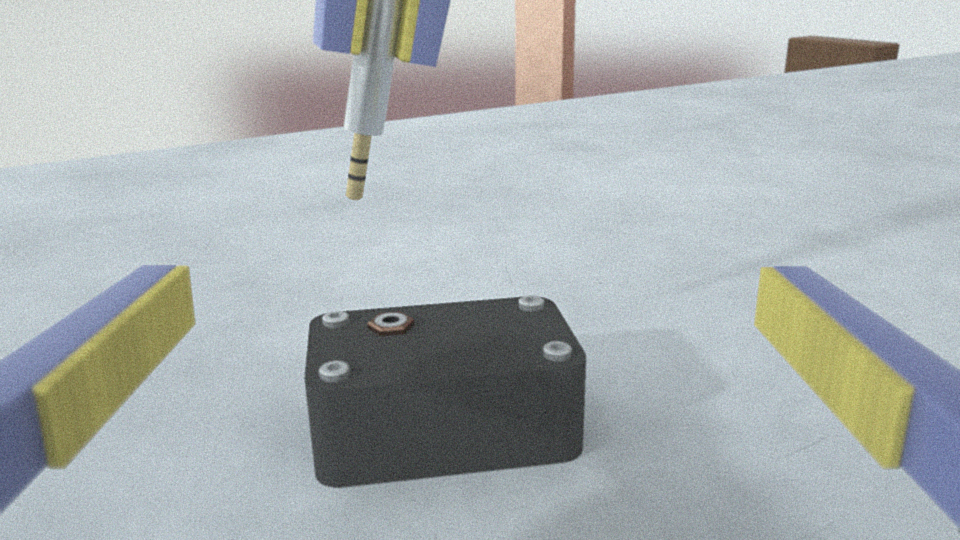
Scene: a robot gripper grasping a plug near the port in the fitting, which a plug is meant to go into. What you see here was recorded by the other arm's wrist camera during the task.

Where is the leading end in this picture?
[353, 198]

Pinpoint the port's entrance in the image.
[390, 319]

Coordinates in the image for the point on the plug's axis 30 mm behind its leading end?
[375, 46]

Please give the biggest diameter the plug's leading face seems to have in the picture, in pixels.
12 px

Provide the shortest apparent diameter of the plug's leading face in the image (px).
4 px

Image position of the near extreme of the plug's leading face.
[353, 200]

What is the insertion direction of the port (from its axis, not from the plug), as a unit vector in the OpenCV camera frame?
[0.02, 0.93, 0.37]

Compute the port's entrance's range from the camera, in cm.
16.5 cm

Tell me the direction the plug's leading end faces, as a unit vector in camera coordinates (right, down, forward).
[-0.19, 0.91, 0.36]

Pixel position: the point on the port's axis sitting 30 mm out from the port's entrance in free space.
[381, 177]

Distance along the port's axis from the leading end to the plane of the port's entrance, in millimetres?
24.5 mm

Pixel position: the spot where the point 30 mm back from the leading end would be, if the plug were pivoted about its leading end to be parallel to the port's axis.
[341, 43]

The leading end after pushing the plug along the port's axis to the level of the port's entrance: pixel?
[362, 309]

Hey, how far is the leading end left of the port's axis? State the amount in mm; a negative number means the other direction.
5.7

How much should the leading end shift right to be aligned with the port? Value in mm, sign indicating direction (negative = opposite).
5.7

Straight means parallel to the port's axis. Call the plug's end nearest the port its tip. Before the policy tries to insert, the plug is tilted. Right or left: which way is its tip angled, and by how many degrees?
Left, 12 degrees

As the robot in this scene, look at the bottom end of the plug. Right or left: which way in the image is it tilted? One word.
left

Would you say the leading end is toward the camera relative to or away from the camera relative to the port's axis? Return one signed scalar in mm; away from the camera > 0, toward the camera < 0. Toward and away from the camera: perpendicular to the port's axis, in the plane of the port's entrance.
6.1

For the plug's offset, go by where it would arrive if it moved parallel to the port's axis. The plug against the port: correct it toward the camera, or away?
toward the camera

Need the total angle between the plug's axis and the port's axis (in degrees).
12°
